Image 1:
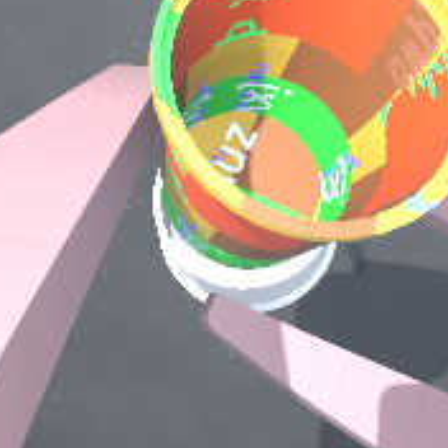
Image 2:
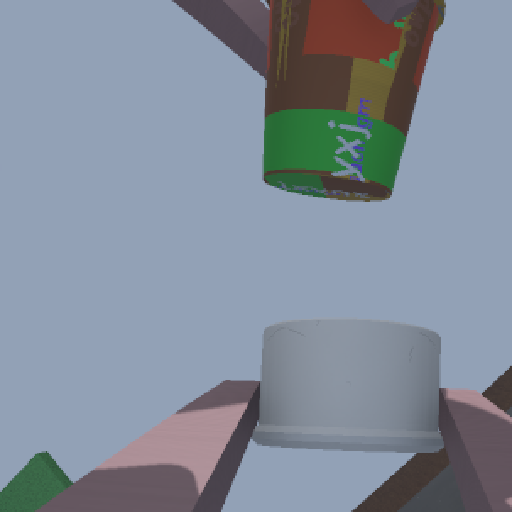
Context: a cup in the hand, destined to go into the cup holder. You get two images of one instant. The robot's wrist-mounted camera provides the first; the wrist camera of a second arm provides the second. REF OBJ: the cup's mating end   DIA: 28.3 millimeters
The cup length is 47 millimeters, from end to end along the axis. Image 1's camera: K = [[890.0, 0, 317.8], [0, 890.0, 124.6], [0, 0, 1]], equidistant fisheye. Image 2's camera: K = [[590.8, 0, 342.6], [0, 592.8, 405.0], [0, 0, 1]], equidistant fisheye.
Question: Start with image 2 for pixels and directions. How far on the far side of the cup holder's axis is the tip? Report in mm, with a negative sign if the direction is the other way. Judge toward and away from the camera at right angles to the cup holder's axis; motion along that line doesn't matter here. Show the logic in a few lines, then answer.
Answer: Image 2: tip at [326, 187], cup holder at [352, 334]
Image 1: tip at [244, 186], cup holder at [244, 197]
Let g be the gap along the axis, d the offset away from image 2's camera, and s the offset to the right in image 2
s ≈ -6.8 mm
In image 2 it looks 32.0 mm out along the axis: 0.99 g - 0.17 d = 32.0
In image 1 it looks 0.3 mm across the axis (right is positive): -0.88 d + 0.47 s = 0.3
Solving: g = 31.6 mm, d = -4.0 mm
Answer: -4.0
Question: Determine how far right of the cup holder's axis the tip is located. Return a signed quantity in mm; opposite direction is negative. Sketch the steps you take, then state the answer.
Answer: Tip at [326, 187], cup holder at [352, 334]
Gap along the axis ≈ 31.8 mm
Pushed straight in, it lands at [319, 330]
Its miss has a component of 32.5 px left
Scale that way ≈ 4.77 px/mm
Offset = 32.5 / 4.77 = 6.8 mm
Answer: -6.8
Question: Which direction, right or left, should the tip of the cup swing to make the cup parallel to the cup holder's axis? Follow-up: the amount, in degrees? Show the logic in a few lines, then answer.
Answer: Tip at [326, 187]
30 mm back along its center line: [345, 63]
If it were straight, that would be at [333, 75]
The difference has a component of 12.1 px right
At about 4.36 px/mm, that's 12.1 / 4.36 = 2.8 mm
Its rear end leans asin(2.8 / 30) = 5° that way, so its tip points left
Answer: 5° right
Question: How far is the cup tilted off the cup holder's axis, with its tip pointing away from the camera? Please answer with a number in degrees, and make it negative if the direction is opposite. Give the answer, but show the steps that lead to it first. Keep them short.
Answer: Tip at [326, 187]
30 mm back along its center line: [345, 63]
If it were straight, that would be at [333, 75]
The difference has a component of 16.0 px towards the camera
At about 2.38 px/mm, that's 16.0 / 2.38 = 6.7 mm
Its rear end leans asin(6.7 / 30) = 13° that way, so its tip points away from the camera
Answer: 13
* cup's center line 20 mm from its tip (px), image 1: [272, 145]
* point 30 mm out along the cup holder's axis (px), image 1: [237, 146]
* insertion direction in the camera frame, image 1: [-0.04, 0.36, 0.93]
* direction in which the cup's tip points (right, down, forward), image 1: [-0.28, 0.36, 0.89]
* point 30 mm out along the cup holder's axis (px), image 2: [357, 203]
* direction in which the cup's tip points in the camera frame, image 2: [-0.13, 0.97, 0.18]
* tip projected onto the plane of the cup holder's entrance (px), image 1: [251, 234]
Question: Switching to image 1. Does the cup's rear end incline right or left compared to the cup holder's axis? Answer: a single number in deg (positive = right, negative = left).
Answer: 14
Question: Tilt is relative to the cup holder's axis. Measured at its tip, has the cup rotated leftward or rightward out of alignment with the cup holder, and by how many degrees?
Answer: Leftward, 14°
